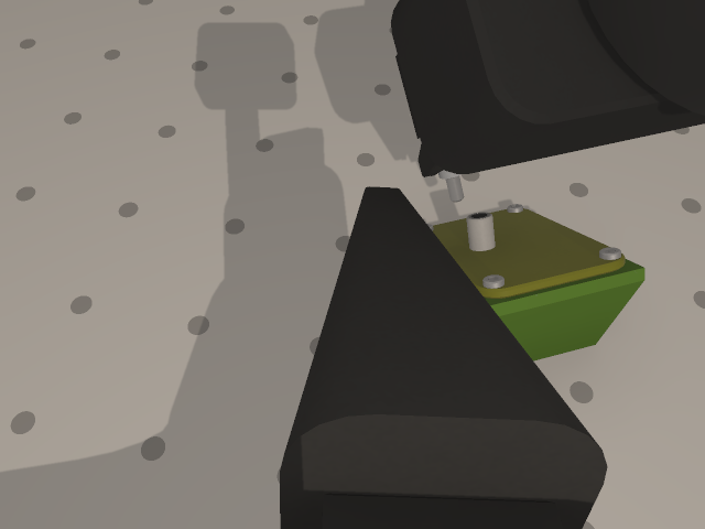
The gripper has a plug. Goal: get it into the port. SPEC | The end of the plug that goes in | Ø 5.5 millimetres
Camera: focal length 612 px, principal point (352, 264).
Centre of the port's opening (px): (479, 215)
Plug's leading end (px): (457, 200)
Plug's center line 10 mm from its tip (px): (452, 176)
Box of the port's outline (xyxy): [470, 213, 487, 218]
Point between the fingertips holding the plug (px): (444, 163)
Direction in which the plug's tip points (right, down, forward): [0.28, 0.88, 0.38]
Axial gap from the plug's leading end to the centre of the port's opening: 1.4 mm
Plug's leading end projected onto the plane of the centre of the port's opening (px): (458, 203)
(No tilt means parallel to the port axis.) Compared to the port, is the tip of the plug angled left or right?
Right.
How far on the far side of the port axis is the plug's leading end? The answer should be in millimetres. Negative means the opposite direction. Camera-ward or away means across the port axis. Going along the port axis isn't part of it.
19.8
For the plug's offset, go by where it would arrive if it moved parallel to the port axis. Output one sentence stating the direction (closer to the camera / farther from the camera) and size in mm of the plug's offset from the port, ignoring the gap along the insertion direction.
The plug is 19.8 mm farther from the camera.
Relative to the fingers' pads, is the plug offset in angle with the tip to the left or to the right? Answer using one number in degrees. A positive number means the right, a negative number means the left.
9
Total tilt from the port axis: 8 degrees
